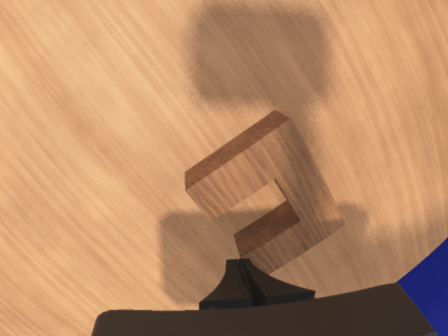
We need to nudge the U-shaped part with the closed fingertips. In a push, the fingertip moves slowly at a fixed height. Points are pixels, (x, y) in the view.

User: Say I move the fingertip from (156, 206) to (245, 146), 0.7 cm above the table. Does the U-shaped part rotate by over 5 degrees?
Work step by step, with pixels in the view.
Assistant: In the view, it goes mostly right.
The center of mass is at (274, 195). Projected to the push's height, it's at (271, 191).
The push's line passes above the center of mass.
Pushing right, above the center of mass, turns it clockwise.
Answer: Yes.
